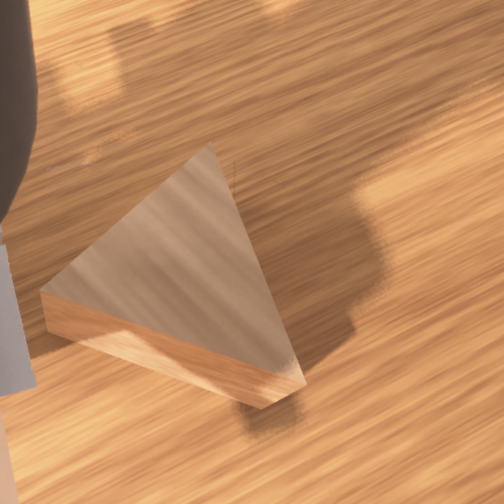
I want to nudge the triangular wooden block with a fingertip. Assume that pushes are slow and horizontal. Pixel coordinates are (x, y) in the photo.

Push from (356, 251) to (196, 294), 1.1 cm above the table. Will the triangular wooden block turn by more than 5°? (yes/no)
no
